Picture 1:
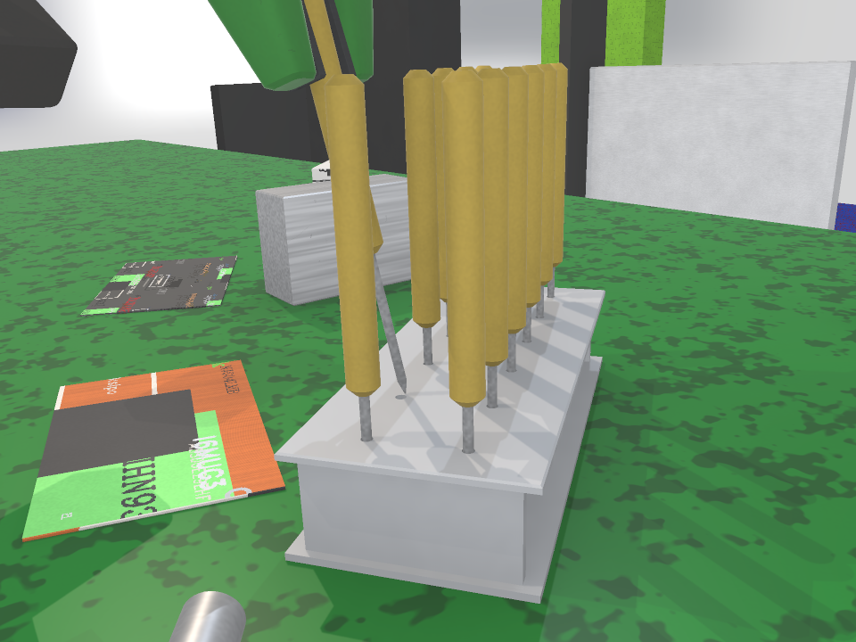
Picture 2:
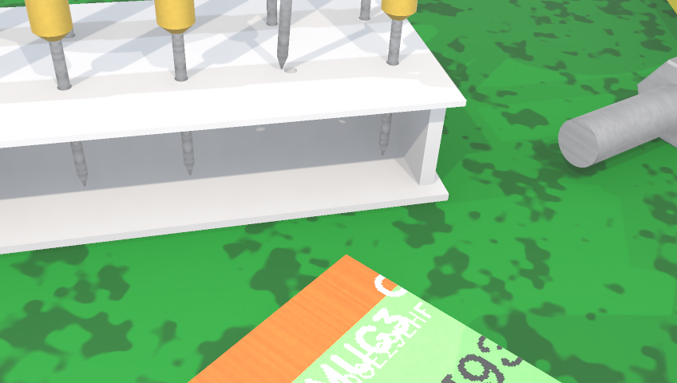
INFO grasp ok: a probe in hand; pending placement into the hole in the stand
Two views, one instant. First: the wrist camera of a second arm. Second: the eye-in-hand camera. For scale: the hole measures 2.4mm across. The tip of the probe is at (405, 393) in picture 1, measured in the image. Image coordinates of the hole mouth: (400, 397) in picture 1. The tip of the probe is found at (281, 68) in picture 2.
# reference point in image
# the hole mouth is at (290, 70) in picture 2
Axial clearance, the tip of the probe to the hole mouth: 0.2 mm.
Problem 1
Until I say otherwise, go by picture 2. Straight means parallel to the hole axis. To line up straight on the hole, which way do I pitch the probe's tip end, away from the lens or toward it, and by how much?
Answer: Toward the lens, 10.9°

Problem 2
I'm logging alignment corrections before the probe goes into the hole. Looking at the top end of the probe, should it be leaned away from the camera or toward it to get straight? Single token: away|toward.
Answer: away

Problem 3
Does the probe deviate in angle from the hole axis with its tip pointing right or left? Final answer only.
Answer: left

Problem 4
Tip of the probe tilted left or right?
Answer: Left

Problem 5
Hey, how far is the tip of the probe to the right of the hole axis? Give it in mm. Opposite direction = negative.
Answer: -2

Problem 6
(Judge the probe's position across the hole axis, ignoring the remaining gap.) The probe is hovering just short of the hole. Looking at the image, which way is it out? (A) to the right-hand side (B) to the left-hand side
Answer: B
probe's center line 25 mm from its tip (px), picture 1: (377, 282)
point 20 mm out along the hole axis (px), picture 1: (396, 306)
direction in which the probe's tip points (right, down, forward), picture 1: [0.22, 0.93, 0.28]
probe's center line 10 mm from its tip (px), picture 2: (284, 23)
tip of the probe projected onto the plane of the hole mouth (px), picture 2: (281, 69)
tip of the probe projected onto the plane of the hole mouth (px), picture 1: (405, 394)

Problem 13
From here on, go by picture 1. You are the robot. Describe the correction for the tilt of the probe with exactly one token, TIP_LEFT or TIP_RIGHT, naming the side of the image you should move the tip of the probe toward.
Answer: TIP_LEFT

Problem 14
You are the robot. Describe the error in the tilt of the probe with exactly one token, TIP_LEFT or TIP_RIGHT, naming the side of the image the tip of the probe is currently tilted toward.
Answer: TIP_RIGHT
